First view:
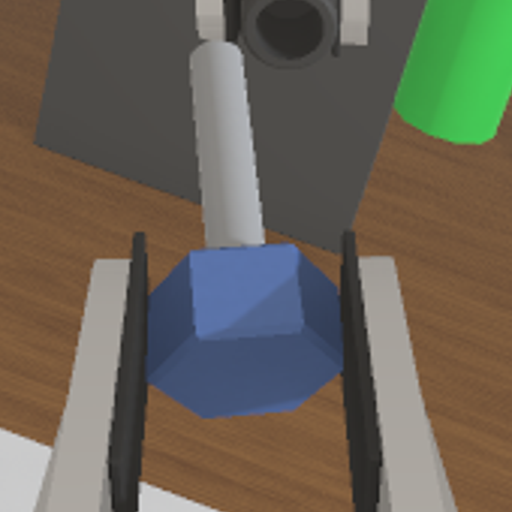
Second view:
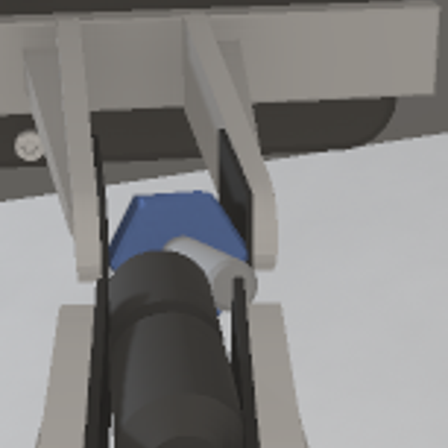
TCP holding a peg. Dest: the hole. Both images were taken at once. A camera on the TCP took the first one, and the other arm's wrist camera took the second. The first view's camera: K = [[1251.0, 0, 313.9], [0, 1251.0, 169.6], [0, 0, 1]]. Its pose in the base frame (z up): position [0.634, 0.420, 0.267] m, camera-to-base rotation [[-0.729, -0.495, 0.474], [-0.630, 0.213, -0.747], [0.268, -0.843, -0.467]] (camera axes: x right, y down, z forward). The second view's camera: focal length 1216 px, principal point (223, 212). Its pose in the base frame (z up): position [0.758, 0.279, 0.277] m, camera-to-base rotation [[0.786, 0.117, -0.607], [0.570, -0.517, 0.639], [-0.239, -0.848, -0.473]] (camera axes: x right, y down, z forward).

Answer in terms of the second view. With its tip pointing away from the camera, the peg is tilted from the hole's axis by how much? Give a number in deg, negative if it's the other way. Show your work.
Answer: Tip at (233, 286)
10 mm back along its center line: (209, 273)
If it were straight, that would be at (219, 237)
The difference has a component of 29.6 px further from the camera
At about 9.75 px/mm, that's 29.6 / 9.75 = 3.0 mm
Its back end leans asin(3.0 / 10) = 17° that way, so its tip points nearer to the camera
=> -17
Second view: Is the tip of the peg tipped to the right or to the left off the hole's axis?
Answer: Right
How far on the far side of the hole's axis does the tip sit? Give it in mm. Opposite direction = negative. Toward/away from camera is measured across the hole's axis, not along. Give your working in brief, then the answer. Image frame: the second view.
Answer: The second view: tip at (233, 286), hole at (158, 296)
The first view: tip at (215, 54), hole at (289, 29)
Let g be the gap along the axis, d the offset away from the second view's camera, and s the offset to the right in the second view
s ≈ 6.2 mm
In the second view it looks -0.2 mm out along the axis: 0.46 g - 0.89 d + 0.06 s = -0.2
In the first view it looks 2.0 mm out along the axis: 0.46 g + 0.87 d - 0.2 s = 2.0
Solving: g = 2.9 mm, d = 2.2 mm
=> 2.2
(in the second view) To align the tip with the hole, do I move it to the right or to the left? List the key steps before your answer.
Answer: Tip at (233, 286), hole at (158, 296)
Gap along the axis ≈ 3.0 mm
Pushed straight in, it lands at (237, 302)
Its miss has a component of 76.2 px to the right
Scale that way ≈ 12.23 px/mm
Offset = 76.2 / 12.23 = 6.2 mm
=> Left
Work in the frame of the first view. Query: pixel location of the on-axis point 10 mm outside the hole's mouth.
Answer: (291, 85)
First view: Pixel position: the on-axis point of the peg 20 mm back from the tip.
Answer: (235, 244)
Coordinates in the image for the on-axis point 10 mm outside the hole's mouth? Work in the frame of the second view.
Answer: (150, 245)
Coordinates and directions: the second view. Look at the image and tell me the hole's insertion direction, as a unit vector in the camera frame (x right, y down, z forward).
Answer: [0.12, 0.39, -0.91]
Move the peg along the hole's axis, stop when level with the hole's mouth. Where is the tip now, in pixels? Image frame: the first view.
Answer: (216, 38)
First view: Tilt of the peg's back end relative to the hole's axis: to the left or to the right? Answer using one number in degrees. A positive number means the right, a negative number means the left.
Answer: 6
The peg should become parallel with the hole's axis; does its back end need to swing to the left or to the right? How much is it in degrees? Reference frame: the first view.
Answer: 6 deg left
